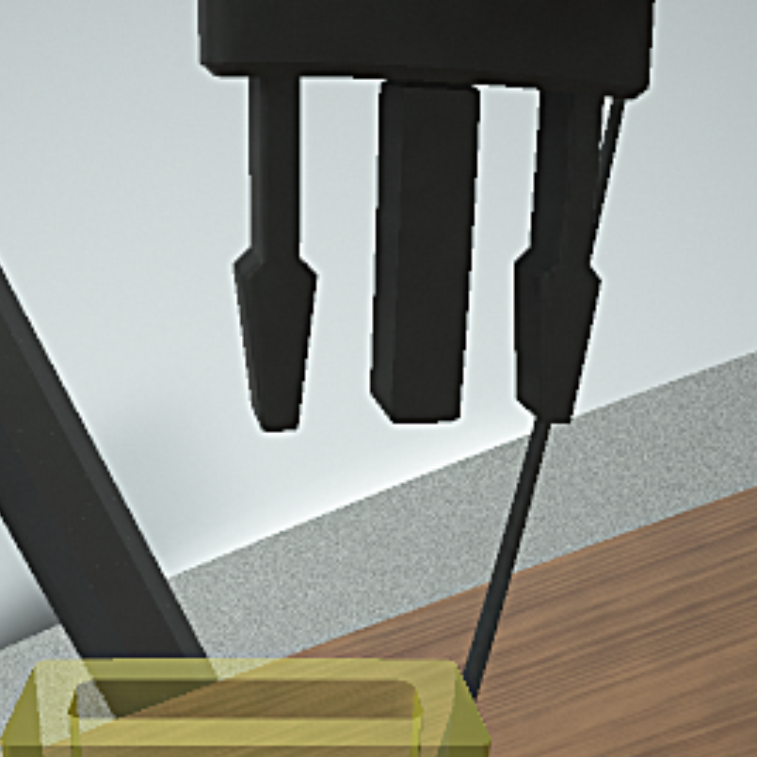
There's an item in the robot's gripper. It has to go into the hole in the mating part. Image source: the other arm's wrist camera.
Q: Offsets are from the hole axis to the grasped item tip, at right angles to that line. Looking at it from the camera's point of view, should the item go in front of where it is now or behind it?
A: front
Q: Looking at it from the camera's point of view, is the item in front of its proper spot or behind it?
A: behind
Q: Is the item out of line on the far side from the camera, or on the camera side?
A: On the far side from the camera, 3.3 mm.
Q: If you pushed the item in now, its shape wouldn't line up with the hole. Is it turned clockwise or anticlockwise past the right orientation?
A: It's turned anticlockwise past it.
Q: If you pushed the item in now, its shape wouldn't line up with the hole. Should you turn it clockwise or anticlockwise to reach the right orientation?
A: Turn it clockwise.
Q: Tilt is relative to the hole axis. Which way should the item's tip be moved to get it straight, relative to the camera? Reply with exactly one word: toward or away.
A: toward
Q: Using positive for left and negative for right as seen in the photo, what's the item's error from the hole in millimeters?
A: -12.3 mm
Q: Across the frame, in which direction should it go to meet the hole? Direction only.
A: left
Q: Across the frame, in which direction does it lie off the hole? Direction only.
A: right
